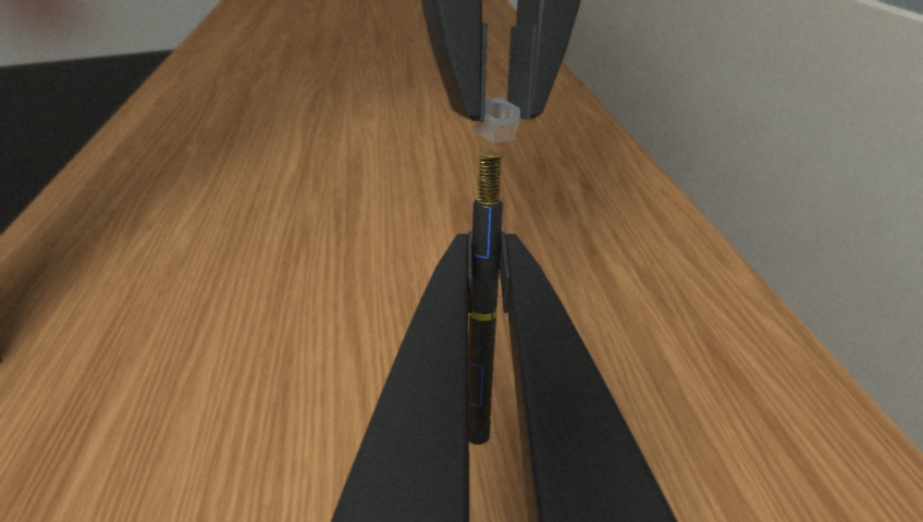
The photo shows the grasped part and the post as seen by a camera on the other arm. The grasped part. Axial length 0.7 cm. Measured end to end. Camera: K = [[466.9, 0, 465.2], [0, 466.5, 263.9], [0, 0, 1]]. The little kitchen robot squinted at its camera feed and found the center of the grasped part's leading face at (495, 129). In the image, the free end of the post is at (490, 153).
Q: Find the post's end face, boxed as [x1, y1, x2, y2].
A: [478, 151, 501, 155]

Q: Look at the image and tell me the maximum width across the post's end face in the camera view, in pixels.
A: 23 px

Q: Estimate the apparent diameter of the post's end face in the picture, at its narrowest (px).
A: 4 px

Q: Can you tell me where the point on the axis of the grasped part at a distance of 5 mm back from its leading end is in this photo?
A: (498, 116)

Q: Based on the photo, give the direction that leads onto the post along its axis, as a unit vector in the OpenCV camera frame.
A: [-0.02, 0.91, 0.41]

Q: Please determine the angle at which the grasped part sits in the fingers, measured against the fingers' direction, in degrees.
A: 29°

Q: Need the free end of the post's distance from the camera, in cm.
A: 15.9 cm

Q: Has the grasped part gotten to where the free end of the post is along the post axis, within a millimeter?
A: no

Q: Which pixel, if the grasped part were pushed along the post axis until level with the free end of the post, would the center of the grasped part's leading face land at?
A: (493, 155)

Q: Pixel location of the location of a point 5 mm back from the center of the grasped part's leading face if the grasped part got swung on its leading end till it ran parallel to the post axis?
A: (495, 113)

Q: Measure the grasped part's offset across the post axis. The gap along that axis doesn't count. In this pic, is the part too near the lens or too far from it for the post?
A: Too near

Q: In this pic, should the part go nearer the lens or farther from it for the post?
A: Farther

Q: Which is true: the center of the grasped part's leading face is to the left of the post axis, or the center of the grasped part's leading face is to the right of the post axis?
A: right

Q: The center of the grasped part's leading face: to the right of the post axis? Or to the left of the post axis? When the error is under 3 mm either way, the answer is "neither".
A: neither

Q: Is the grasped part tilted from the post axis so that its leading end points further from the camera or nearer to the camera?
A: further

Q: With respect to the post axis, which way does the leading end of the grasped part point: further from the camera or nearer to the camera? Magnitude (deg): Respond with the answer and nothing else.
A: further, 28°

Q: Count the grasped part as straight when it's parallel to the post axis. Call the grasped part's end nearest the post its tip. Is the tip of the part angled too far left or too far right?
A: Too far left

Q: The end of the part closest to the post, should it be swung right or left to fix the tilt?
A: It should be swung right.
